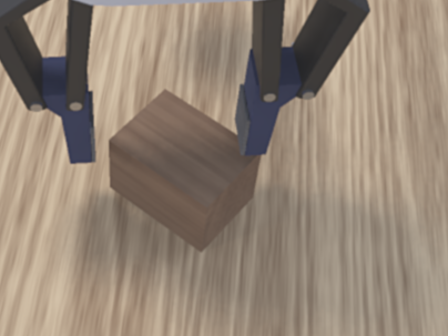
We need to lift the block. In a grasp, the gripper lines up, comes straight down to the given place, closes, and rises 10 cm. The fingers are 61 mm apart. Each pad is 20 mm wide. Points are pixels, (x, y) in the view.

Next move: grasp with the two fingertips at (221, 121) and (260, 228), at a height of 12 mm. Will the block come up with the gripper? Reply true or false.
false
